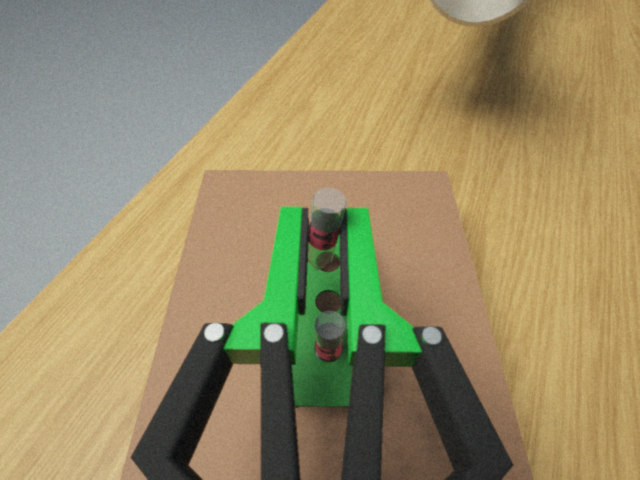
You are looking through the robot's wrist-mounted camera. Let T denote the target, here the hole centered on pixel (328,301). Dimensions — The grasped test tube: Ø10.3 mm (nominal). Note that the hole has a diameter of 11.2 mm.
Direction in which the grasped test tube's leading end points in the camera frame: [-0.10, 0.59, 0.80]
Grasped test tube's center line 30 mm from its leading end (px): [326, 219]
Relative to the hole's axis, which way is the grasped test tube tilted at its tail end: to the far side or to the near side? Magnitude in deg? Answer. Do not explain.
Near side, 1 degree
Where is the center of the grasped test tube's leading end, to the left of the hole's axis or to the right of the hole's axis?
Left
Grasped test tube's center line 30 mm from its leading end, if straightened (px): [316, 218]
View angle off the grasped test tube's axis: 32 degrees
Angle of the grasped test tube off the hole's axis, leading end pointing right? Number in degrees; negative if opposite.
-6
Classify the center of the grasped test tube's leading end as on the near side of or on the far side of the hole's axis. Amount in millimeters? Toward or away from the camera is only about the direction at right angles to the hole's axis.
Far side, 5.5 mm
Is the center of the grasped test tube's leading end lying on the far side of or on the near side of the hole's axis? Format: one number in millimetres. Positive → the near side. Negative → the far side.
-5.5
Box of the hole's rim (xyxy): [315, 289, 341, 313]
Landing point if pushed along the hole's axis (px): [317, 289]
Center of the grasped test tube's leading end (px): [317, 267]
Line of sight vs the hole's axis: 27 degrees
